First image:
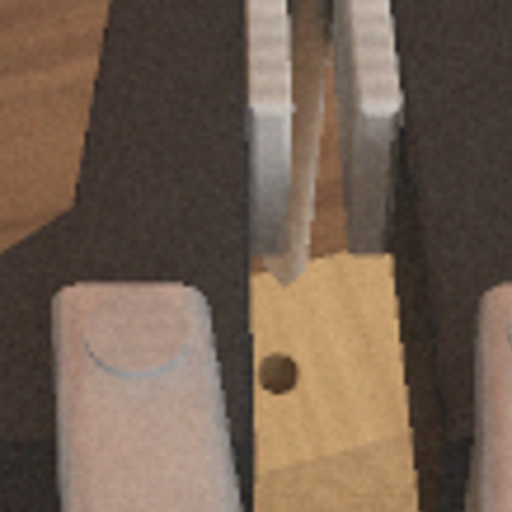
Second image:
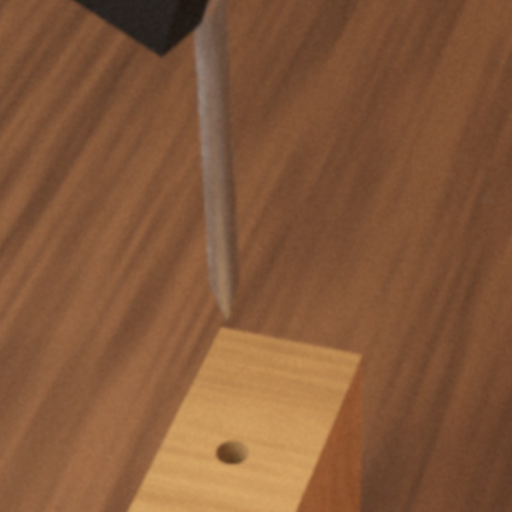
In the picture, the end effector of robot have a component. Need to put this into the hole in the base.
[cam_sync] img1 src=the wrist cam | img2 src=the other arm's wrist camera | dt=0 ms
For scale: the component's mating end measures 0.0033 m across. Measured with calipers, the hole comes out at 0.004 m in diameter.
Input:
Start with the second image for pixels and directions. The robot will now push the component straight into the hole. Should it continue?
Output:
Yes. It's lined up and straight, so slide it straight in.
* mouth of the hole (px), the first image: (278, 373)
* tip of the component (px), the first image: (284, 285)
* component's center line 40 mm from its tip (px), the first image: (303, 49)
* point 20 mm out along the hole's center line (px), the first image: (284, 294)
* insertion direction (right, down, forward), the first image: [0.01, 0.50, 0.86]
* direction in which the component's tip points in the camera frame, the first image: [0.02, 0.50, 0.86]
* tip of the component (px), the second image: (226, 317)
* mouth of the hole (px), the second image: (232, 452)
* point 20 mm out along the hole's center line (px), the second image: (225, 326)
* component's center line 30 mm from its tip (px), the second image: (214, 89)
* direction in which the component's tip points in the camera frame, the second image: [0.04, 0.67, 0.74]
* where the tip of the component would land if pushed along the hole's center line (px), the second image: (234, 452)
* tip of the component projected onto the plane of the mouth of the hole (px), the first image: (277, 371)
